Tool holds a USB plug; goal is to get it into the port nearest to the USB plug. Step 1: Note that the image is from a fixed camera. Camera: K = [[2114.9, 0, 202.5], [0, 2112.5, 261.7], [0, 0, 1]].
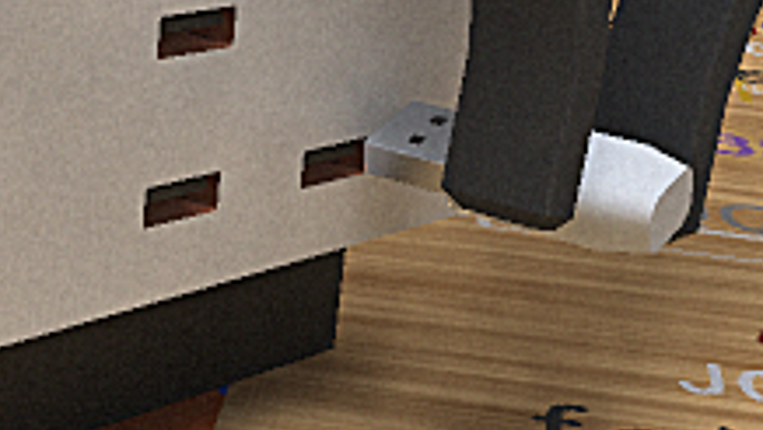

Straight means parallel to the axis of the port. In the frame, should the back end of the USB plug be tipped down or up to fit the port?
down
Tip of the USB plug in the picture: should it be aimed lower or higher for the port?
higher
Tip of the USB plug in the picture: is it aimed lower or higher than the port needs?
lower
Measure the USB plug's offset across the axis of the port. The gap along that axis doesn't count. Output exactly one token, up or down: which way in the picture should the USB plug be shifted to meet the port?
down
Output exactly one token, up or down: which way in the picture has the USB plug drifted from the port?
up
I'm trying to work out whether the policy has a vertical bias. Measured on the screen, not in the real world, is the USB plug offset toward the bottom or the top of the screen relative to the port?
Top
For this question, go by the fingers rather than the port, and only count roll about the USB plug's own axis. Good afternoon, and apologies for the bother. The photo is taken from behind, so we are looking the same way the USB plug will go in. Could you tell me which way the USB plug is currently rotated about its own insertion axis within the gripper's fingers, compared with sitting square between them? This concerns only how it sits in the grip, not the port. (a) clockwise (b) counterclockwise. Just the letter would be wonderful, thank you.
b
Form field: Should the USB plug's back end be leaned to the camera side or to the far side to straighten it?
The back end should be leaned 8° to the camera side.
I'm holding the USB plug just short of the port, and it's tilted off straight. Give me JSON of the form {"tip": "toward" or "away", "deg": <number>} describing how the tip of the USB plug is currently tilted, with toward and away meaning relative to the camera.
{"tip": "toward", "deg": 8}
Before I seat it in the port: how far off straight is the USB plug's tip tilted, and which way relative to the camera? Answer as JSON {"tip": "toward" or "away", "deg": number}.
{"tip": "toward", "deg": 8}
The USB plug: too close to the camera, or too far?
Too far
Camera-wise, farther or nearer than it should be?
Farther
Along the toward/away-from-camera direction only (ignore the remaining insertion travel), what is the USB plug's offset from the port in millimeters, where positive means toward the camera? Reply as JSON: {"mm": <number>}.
{"mm": -6}
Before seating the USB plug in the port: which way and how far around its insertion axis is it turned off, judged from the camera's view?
counterclockwise 16°
